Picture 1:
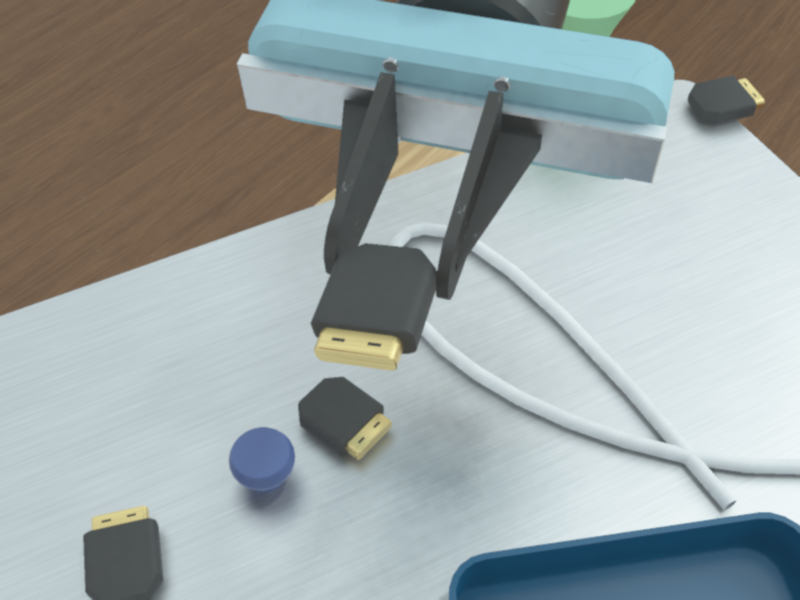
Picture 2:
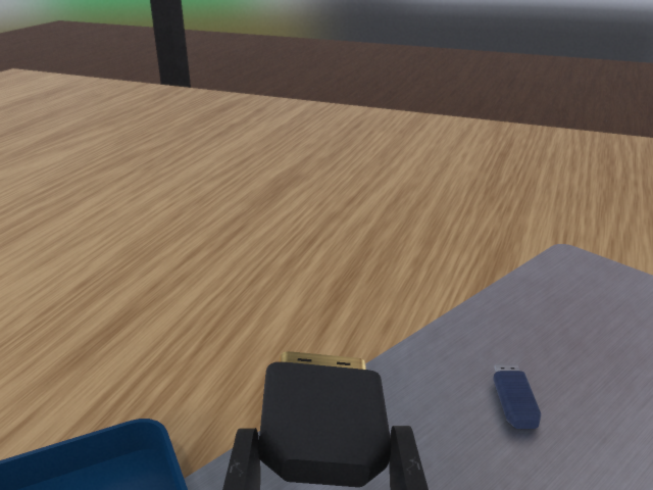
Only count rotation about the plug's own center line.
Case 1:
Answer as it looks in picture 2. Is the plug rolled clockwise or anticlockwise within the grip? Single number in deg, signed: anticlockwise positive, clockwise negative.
-8
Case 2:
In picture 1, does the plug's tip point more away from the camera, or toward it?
toward
